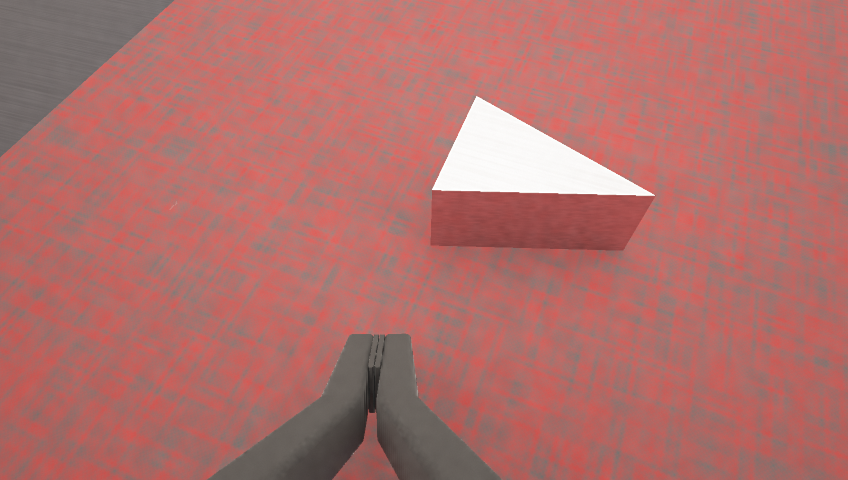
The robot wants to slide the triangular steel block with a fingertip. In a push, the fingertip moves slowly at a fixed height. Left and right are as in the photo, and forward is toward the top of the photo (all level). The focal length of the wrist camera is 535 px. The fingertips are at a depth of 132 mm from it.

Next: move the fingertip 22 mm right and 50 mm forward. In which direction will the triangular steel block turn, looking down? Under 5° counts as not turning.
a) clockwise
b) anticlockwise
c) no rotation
a

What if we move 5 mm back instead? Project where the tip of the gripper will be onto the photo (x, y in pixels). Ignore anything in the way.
(379, 373)

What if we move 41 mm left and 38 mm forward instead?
(243, 228)

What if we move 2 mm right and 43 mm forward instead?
(394, 215)
